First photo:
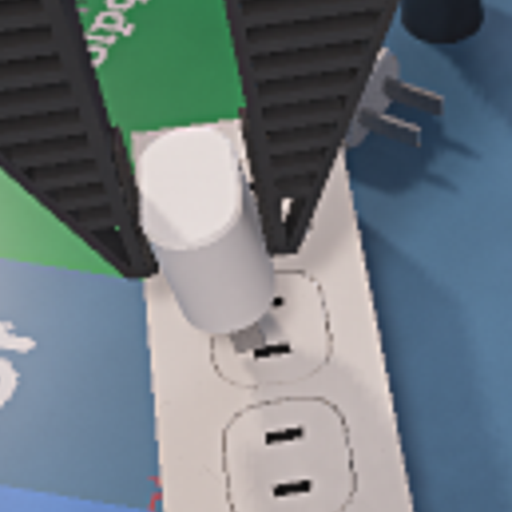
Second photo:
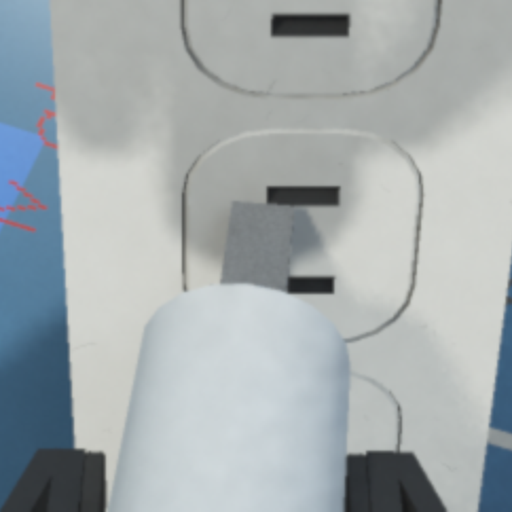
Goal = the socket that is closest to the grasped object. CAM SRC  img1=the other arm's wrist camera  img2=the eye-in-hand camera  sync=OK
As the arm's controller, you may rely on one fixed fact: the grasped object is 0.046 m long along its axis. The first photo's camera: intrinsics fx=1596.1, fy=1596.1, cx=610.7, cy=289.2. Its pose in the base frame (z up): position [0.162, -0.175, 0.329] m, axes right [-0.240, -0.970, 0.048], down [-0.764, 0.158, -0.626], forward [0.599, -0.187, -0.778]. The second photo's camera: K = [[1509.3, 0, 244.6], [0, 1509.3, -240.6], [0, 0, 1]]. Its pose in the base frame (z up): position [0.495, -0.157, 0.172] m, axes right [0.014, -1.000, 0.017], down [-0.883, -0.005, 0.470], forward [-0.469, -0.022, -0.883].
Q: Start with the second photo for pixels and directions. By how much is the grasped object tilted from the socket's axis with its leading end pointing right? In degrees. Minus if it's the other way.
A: 6.8

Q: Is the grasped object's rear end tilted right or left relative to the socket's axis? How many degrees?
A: Left, 6.8°

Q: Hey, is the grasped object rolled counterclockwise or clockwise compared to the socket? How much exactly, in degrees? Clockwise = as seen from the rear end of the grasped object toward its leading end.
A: 0.0°

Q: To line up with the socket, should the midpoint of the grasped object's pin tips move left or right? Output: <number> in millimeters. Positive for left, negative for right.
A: -4.1

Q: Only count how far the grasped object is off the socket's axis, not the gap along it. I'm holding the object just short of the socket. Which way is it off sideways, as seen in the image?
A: Left.

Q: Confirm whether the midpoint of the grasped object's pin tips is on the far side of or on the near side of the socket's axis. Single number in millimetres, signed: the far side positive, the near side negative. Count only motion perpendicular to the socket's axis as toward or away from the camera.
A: -0.4

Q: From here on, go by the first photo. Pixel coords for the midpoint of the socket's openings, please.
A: (269, 326)

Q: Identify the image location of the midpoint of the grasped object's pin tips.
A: (248, 325)

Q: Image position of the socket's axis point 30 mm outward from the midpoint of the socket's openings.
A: (251, 234)

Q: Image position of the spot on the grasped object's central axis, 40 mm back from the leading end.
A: (196, 204)

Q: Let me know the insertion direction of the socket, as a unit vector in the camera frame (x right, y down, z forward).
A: [-0.05, 0.63, 0.78]

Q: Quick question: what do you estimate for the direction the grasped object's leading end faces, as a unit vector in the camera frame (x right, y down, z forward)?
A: [0.07, 0.60, 0.80]

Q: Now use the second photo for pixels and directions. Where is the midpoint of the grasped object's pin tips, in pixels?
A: (262, 251)

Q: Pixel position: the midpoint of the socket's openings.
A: (301, 241)

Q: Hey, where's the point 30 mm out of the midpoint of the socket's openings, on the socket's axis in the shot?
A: (318, 501)

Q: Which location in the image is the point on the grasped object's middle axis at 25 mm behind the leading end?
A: (236, 464)

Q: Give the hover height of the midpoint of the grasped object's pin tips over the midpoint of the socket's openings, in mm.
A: 1.5 mm

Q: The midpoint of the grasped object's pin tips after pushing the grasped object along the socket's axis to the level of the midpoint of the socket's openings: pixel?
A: (261, 240)

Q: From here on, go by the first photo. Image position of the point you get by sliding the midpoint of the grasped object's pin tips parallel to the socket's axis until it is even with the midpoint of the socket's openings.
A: (249, 329)

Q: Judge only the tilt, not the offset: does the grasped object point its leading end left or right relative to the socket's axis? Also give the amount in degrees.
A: Right, 6.8°

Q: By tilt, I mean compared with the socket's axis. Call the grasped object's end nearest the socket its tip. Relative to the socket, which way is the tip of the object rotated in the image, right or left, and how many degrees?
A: Right, 6.8 degrees
